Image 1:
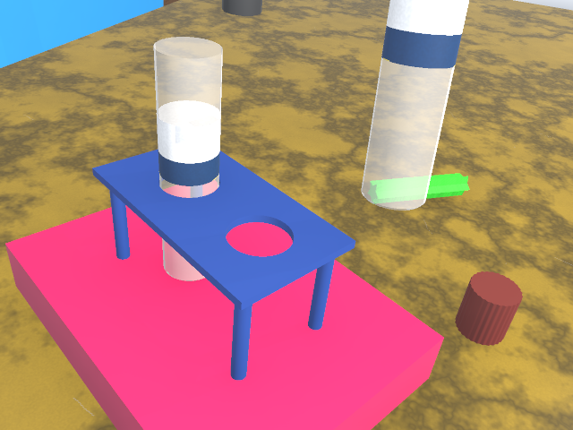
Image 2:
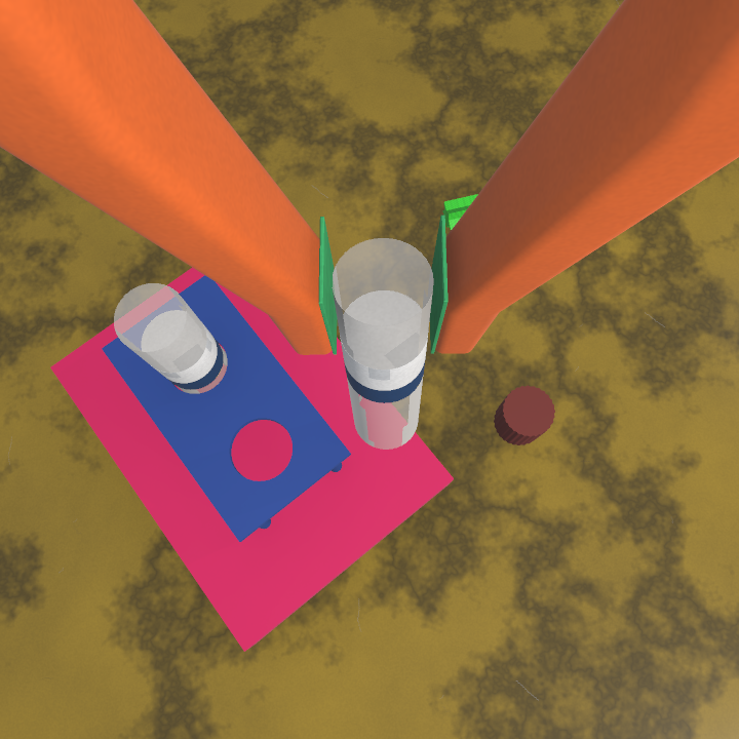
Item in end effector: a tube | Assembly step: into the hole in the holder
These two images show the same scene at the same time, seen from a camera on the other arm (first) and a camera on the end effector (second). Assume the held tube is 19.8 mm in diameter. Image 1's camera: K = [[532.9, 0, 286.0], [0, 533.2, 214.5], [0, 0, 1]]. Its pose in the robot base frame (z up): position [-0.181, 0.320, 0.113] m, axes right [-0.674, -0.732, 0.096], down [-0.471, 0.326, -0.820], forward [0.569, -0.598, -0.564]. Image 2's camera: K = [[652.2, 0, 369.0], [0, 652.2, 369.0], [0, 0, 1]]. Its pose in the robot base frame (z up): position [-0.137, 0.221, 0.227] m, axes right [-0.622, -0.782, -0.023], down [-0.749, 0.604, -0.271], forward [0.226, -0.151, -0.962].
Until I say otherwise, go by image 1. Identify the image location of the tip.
(392, 197)
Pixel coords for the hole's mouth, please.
(259, 234)
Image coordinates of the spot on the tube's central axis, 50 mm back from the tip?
(423, 28)
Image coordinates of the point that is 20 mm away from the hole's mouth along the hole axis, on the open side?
(264, 177)
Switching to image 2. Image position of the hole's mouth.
(261, 449)
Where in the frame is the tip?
(386, 419)
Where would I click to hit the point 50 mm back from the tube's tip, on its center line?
(384, 352)
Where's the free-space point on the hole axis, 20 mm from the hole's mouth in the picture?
(248, 438)
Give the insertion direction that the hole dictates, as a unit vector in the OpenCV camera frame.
[0.02, 0.27, 0.96]
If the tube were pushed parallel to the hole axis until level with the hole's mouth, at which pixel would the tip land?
(386, 426)
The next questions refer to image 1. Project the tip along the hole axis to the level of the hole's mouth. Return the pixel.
(385, 225)
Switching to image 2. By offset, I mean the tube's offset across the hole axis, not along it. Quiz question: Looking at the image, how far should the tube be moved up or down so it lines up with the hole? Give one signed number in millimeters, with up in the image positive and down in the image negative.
-7.5 mm
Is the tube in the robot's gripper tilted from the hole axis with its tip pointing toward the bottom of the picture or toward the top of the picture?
Down
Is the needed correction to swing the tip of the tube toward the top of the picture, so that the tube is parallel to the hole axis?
Yes
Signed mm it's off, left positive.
-40.7 mm
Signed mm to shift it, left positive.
40.7 mm
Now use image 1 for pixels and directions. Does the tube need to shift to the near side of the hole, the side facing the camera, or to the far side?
near
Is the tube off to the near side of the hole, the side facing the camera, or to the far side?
far
